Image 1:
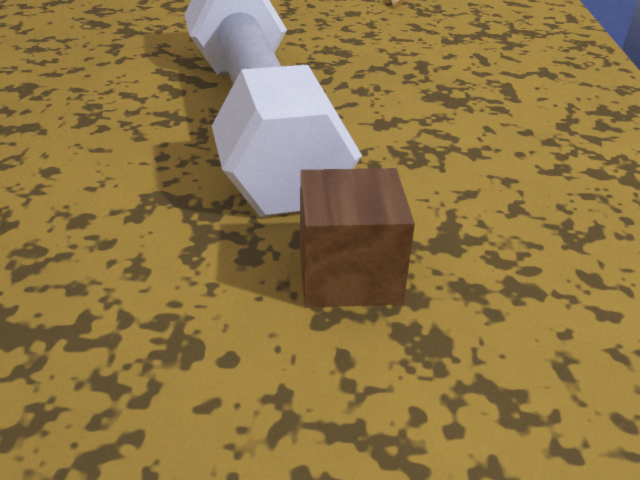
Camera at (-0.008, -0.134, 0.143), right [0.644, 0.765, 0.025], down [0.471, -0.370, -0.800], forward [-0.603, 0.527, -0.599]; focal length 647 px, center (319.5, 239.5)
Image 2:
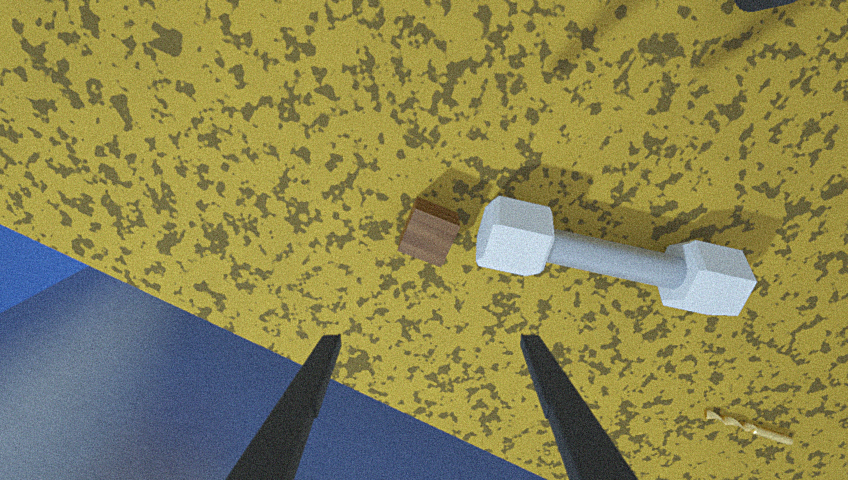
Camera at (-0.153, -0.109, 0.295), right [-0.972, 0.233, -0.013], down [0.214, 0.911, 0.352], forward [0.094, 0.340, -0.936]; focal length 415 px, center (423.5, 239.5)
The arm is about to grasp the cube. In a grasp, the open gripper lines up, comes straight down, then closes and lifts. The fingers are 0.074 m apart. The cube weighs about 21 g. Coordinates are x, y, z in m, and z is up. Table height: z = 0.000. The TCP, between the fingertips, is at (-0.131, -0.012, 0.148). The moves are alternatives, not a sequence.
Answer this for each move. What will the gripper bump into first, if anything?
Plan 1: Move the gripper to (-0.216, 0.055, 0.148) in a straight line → Nothing
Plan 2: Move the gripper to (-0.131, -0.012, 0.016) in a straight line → The dumbbell
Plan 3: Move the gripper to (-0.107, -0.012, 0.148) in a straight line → Nothing
